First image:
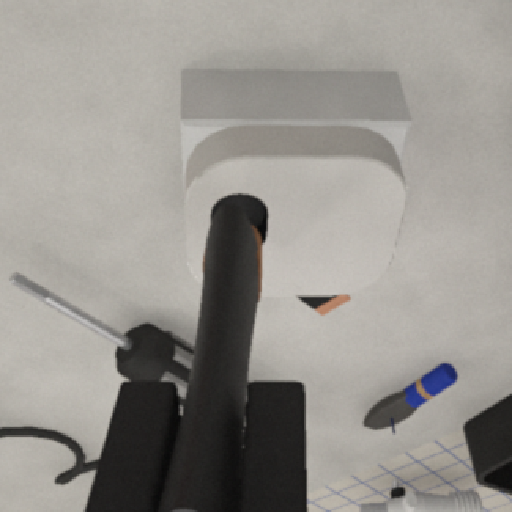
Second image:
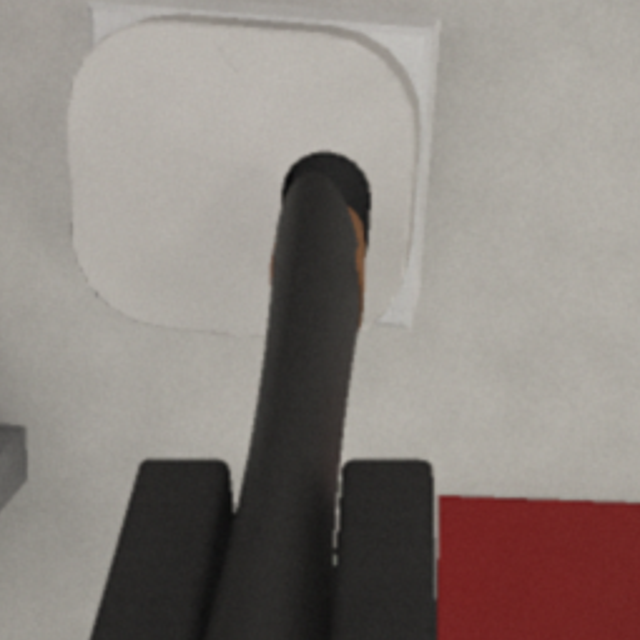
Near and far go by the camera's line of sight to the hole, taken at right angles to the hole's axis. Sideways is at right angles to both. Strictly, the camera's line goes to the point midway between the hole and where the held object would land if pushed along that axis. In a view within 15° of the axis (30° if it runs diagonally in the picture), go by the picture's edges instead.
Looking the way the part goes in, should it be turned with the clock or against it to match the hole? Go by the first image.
With it

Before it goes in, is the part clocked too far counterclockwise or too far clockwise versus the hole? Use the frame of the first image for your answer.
counterclockwise

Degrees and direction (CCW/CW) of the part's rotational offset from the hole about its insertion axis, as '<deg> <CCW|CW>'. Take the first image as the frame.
3 CCW

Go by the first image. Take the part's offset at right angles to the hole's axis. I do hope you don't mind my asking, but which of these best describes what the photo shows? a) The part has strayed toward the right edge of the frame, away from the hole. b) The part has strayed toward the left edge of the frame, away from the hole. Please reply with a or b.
b

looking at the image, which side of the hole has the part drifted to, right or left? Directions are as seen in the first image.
left

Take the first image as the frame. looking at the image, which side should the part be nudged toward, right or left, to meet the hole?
right

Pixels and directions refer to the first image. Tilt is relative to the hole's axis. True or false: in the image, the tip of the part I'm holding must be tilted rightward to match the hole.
False

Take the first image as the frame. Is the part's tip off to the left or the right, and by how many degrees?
The right, 5°

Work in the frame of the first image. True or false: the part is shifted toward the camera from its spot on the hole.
True

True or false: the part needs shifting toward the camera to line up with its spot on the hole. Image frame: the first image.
False

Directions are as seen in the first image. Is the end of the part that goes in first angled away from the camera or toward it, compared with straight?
away
